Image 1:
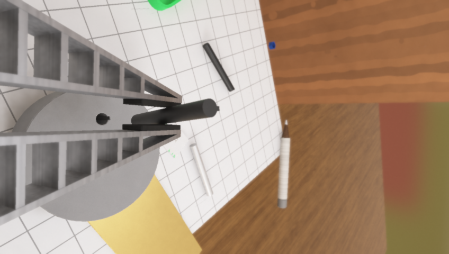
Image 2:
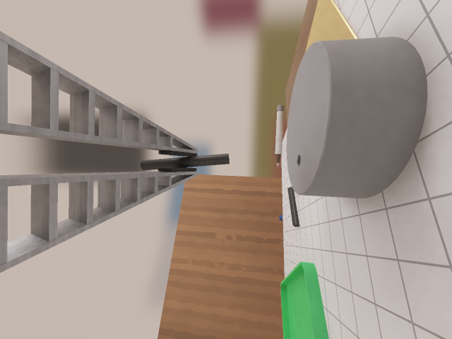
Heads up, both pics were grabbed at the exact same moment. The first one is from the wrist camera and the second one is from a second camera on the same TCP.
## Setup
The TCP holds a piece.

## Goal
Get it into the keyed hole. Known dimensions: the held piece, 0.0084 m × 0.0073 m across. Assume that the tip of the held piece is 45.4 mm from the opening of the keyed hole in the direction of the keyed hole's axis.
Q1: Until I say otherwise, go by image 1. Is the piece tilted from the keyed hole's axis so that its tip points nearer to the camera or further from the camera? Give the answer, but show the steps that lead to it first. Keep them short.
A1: Tip at (137, 121)
50 mm back along its center line: (192, 111)
If it were straight, that would be at (199, 124)
The difference has a component of 6.6 px nearer to the camera
At about 1.85 px/mm, that's 6.6 / 1.85 = 3.6 mm
Its tail end leans asin(3.6 / 50) = 4° that way, so its tip points further from the camera
So: Further

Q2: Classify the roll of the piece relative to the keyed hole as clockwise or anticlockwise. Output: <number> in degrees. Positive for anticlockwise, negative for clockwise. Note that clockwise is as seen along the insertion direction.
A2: -10

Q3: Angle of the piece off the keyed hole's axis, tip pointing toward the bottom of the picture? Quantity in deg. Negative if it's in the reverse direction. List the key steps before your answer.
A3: Tip at (137, 121)
50 mm back along its center line: (192, 111)
If it were straight, that would be at (199, 124)
The difference has a component of 13.0 px toward the top of the picture
At about 2.43 px/mm, that's 13.0 / 2.43 = 5.3 mm
Its tail end leans asin(5.3 / 50) = 6° that way, so its tip points toward the bottom of the picture
So: +6
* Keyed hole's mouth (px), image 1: (102, 118)
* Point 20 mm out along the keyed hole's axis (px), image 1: (116, 119)
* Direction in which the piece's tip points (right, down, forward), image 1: [-0.68, 0.06, 0.73]
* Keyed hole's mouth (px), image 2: (298, 160)
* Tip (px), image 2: (228, 158)
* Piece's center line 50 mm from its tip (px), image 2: (158, 164)
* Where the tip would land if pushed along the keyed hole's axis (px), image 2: (298, 160)
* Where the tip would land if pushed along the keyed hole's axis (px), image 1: (102, 118)
